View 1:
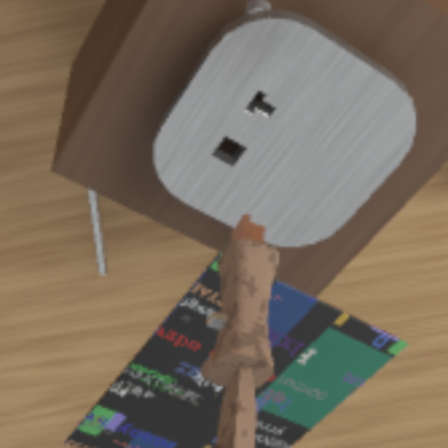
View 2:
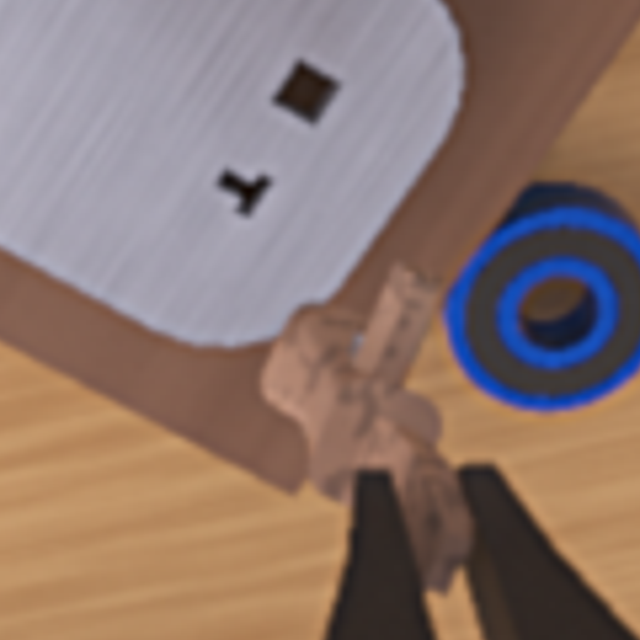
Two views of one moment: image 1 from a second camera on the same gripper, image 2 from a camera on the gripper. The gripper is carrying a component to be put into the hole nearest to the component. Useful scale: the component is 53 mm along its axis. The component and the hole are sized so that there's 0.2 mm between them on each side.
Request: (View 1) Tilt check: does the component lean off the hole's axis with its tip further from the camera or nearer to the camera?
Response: nearer
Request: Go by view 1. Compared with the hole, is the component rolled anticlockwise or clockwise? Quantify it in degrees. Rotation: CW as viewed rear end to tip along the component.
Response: Hard to tell from this view: somewhere between 3.0 degrees clockwise and 27.0 degrees anticlockwise. I'd look again from closer, or from another side.
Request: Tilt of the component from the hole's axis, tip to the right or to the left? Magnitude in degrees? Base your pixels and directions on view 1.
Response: 6.1 degrees right
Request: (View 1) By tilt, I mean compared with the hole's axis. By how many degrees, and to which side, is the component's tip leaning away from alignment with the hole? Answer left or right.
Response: 6.1 degrees, right
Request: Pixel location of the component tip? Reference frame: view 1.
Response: [250, 225]
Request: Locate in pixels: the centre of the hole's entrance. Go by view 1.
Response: [262, 106]
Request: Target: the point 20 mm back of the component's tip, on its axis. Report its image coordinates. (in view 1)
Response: [243, 321]
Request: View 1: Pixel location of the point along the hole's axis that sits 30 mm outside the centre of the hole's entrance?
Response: [270, 199]
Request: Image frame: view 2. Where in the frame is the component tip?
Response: [307, 337]
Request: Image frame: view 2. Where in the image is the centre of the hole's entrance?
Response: [241, 188]
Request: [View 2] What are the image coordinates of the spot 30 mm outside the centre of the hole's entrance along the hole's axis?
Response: [261, 322]
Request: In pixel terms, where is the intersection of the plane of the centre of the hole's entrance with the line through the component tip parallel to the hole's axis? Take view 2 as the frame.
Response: [277, 176]
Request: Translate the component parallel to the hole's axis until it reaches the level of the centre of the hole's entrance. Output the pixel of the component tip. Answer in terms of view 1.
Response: [243, 112]
